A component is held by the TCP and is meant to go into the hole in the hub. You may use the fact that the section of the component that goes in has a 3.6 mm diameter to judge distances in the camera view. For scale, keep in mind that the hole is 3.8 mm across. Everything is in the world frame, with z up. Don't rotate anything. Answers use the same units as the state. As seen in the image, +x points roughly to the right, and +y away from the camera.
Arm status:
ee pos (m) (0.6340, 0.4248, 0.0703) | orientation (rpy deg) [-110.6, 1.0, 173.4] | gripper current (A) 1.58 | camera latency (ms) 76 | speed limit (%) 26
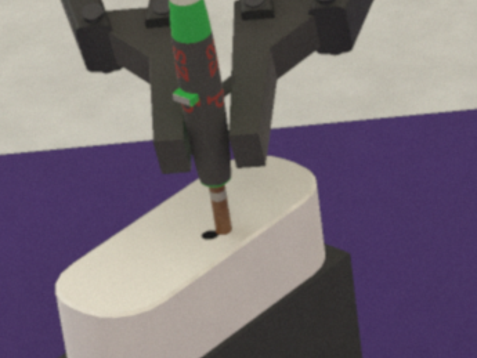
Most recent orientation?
[-110.6, 1.0, 173.4]

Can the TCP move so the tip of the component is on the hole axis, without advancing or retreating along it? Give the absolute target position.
(0.6310, 0.4240, 0.0703)

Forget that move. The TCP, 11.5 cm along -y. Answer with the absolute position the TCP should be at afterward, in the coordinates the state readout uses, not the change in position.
(0.6340, 0.3098, 0.0703)
